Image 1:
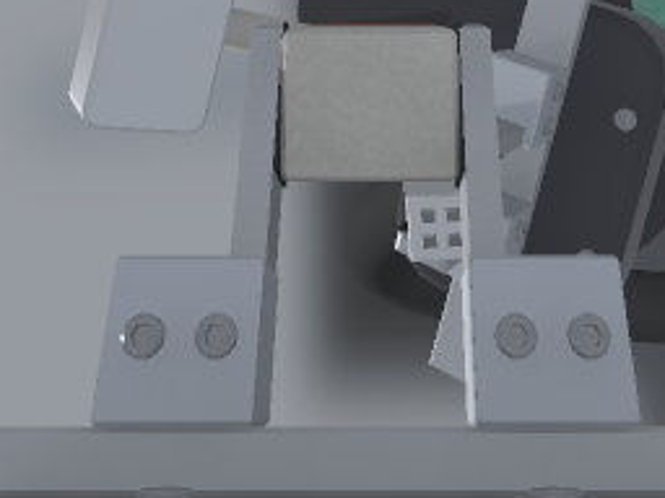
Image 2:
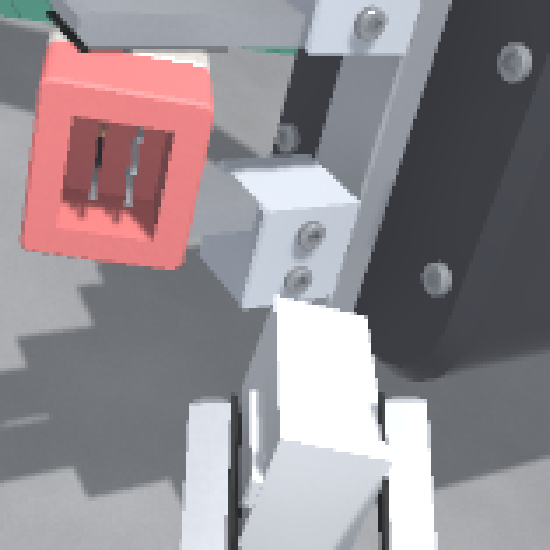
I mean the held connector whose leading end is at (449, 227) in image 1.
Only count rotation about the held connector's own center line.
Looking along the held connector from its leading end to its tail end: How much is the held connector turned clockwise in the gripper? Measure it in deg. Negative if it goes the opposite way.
-19
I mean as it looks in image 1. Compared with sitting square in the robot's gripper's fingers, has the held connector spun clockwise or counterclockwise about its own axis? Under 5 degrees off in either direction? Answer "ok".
counterclockwise
